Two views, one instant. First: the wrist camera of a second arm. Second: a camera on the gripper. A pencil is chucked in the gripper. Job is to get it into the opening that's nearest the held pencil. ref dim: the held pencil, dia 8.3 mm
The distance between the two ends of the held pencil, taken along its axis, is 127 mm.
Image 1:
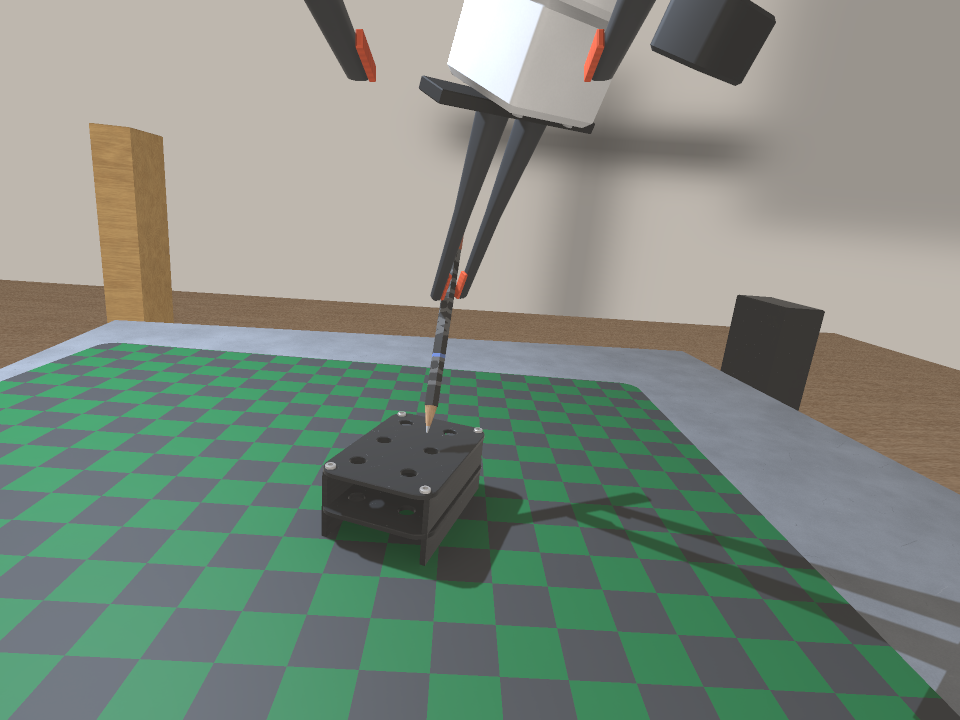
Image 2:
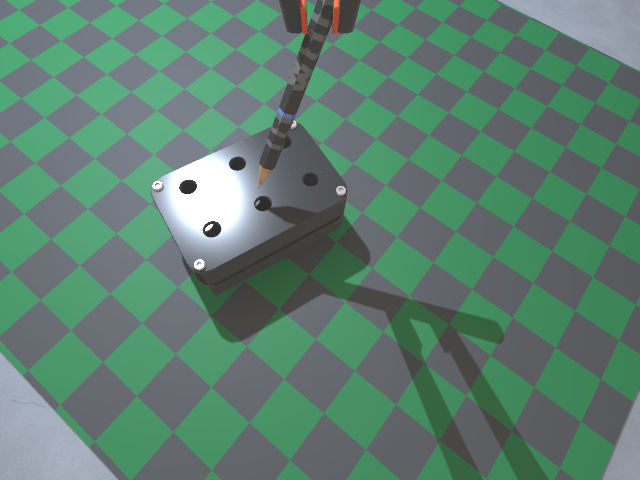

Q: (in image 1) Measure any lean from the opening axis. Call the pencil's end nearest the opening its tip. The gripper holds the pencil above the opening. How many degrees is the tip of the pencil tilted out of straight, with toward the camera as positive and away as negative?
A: +29°
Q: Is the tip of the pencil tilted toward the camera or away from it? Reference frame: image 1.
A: toward
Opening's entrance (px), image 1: x=431, y=450
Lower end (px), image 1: x=427, y=433
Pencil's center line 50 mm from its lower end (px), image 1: x=439, y=349
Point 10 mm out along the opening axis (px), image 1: x=432, y=434
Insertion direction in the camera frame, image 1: [-0.09, 0.96, 0.27]
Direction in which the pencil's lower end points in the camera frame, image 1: [-0.13, 0.96, -0.24]
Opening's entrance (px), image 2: x=263, y=203
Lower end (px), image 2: x=258, y=188
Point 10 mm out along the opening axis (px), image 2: x=261, y=193
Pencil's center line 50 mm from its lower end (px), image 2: x=290, y=103
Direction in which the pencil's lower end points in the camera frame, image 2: [-0.38, 0.67, 0.64]
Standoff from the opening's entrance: 10.0 mm
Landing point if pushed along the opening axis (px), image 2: x=260, y=198
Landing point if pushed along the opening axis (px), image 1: x=425, y=449
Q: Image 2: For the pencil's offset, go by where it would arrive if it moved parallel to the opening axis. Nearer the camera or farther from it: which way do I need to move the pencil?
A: Nearer the camera.
